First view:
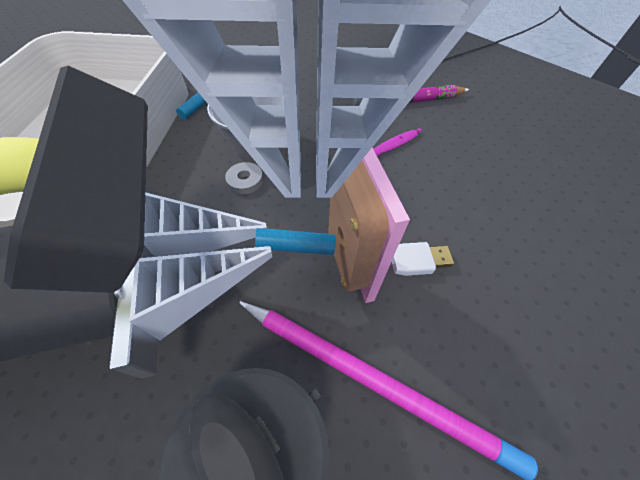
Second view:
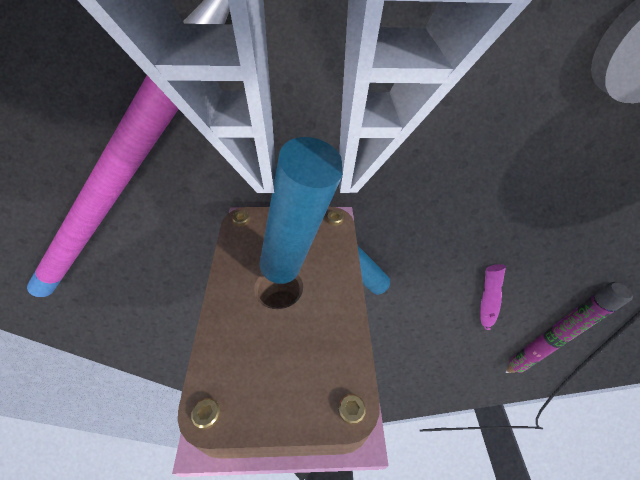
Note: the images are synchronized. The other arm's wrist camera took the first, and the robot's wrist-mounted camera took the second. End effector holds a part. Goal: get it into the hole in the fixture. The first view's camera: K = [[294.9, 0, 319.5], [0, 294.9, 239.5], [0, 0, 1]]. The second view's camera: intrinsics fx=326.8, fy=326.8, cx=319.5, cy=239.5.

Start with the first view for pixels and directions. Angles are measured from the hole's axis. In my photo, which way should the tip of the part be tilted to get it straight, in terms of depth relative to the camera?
Toward the camera
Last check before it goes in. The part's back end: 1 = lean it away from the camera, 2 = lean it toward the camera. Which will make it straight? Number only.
1
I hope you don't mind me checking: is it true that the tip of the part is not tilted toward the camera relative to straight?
Yes
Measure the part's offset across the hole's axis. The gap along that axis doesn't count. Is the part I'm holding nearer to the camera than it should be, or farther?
It's farther than it should be.
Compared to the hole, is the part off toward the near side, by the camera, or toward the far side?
Toward the far side, 3.8 mm.
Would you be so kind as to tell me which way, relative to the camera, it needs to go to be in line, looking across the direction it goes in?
Toward the camera
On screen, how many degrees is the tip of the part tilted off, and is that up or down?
16°, down
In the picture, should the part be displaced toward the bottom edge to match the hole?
No
